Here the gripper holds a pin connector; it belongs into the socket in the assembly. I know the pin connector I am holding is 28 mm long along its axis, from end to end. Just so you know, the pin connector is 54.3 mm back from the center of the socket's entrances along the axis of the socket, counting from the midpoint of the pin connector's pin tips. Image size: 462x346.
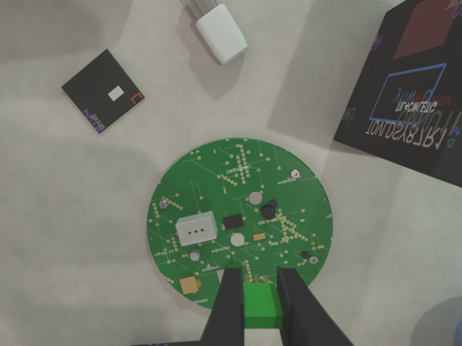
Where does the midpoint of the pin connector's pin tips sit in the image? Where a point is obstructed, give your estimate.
(256,276)
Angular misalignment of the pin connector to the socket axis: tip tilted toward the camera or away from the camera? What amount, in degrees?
away, 1°
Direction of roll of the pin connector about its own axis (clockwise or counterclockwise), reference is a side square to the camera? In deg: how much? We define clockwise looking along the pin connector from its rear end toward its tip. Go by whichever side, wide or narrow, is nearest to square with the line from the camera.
clockwise, 9°
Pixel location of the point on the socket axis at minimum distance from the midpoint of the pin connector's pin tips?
(178,286)
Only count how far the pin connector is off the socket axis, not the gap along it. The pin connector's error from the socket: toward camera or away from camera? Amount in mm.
Toward camera, 7.8 mm.
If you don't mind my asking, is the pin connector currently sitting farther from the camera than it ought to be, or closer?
closer
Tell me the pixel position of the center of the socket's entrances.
(195,231)
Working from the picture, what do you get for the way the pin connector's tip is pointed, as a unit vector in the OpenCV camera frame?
[0.00, -0.18, 0.98]
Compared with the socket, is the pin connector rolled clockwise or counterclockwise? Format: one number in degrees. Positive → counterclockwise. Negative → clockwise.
-14
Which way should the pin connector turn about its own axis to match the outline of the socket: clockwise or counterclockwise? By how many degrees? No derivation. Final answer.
counterclockwise, 14°
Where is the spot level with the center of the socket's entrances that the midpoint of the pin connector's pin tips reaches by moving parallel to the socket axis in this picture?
(250,224)
